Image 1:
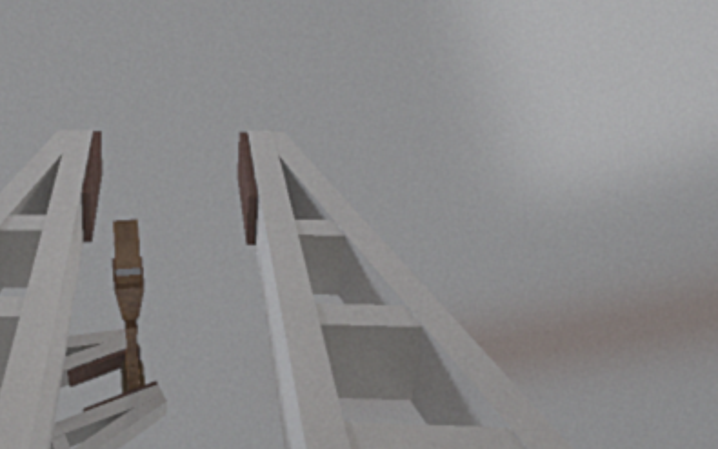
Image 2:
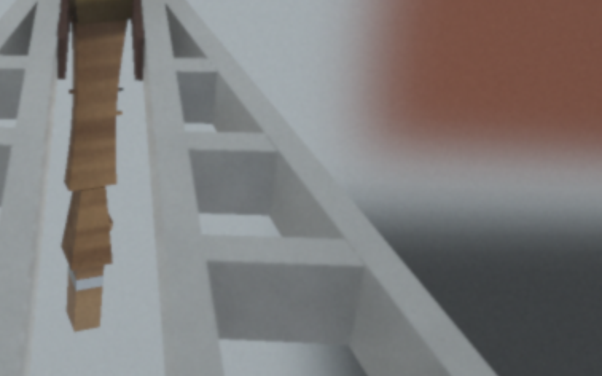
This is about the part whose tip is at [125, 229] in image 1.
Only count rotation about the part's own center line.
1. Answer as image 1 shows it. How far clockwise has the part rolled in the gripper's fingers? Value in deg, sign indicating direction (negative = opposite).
19
